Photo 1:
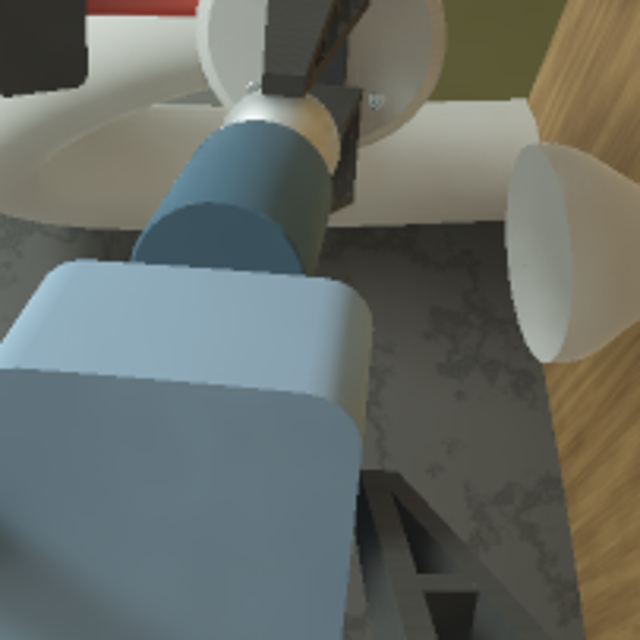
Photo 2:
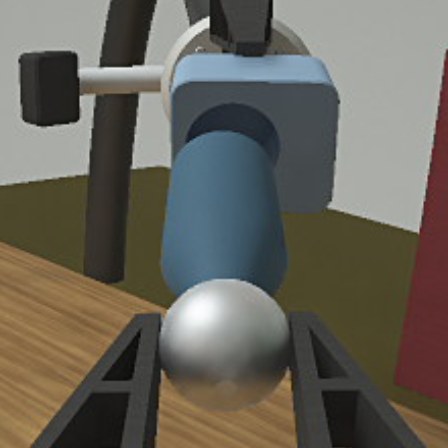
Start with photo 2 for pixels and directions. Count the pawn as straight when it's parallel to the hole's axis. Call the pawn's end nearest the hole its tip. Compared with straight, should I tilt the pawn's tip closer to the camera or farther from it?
Farther from the camera.
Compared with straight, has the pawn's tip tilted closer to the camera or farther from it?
Closer to the camera.
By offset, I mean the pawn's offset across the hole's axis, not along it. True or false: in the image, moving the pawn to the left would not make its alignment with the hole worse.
False
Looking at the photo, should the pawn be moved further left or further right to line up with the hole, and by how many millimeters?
Further right, 3.0 mm
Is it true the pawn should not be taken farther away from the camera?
No
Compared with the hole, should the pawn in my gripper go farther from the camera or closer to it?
It should go farther from the camera.
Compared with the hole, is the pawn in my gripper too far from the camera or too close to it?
It's too close to the camera.
